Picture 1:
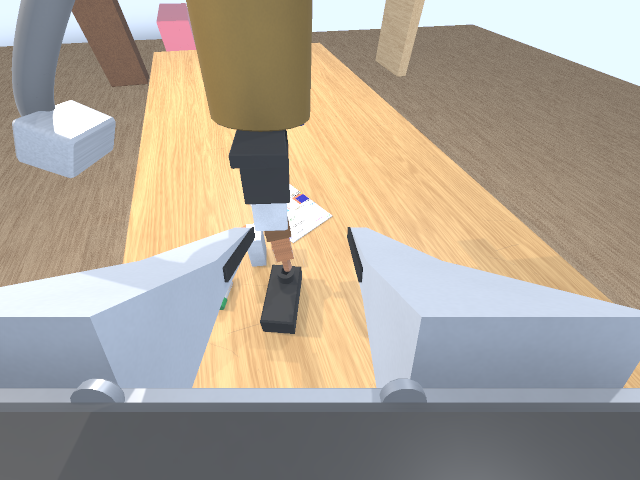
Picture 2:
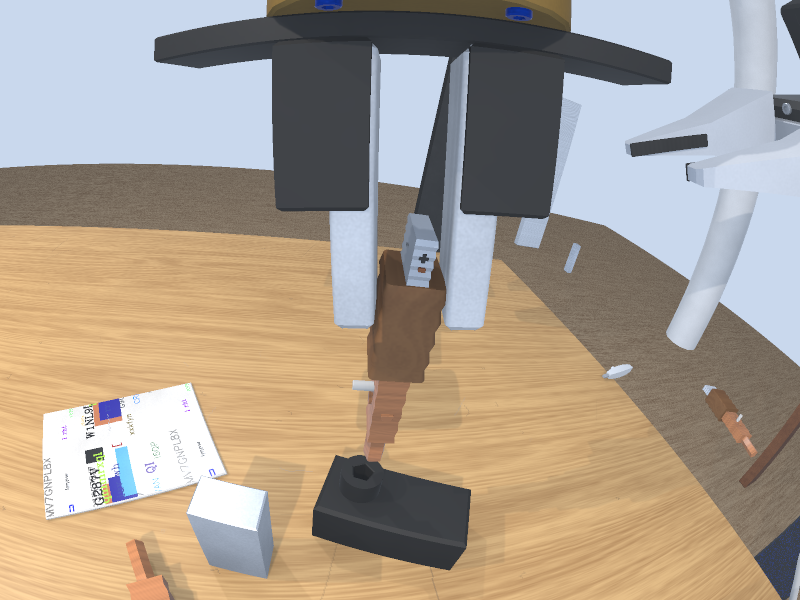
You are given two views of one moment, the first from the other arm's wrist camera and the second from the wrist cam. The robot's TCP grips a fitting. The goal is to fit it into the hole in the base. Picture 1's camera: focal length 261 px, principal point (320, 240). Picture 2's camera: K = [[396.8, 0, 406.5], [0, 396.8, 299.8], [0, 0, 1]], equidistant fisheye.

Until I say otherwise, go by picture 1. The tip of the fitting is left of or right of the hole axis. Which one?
Right
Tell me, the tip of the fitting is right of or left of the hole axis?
Right
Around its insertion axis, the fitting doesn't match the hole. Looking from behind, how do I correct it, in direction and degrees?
Clockwise by 16.3°
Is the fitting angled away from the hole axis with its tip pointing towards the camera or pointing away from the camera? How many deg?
Towards, 1.5°
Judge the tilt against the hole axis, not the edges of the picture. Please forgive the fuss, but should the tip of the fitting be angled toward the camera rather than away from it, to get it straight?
No
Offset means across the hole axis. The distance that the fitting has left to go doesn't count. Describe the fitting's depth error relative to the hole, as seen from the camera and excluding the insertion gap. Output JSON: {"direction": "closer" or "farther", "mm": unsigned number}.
{"direction": "closer", "mm": 3}
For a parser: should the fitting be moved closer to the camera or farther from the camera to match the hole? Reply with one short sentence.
It should be moved farther from the camera.
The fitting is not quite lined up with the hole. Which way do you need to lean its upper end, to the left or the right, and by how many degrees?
To the right, 5.0°
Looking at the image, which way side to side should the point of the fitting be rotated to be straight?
Left
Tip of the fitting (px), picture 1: (287, 268)
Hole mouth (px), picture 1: (285, 271)
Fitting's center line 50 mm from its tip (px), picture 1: (278, 233)
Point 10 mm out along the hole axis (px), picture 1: (284, 265)
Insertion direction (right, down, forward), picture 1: [-0.04, 0.63, 0.77]
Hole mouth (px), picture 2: (362, 471)
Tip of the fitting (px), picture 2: (373, 454)
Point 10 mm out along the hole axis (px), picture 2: (366, 456)
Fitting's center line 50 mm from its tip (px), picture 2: (393, 360)
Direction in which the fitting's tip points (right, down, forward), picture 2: [-0.18, 0.82, 0.54]
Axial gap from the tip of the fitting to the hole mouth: 8 mm
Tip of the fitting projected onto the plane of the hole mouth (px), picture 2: (370, 467)
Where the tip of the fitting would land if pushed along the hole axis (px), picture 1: (288, 273)
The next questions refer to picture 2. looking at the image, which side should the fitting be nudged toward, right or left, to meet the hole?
left
